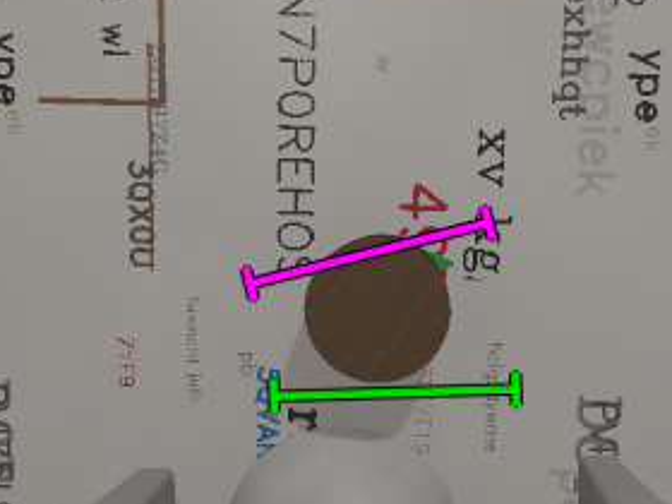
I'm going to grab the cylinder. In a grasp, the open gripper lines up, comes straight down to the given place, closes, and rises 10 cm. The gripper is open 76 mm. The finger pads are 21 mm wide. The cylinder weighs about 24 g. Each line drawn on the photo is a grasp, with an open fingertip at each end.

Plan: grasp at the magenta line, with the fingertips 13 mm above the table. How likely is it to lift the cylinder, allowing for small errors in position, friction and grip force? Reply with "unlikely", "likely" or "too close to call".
likely
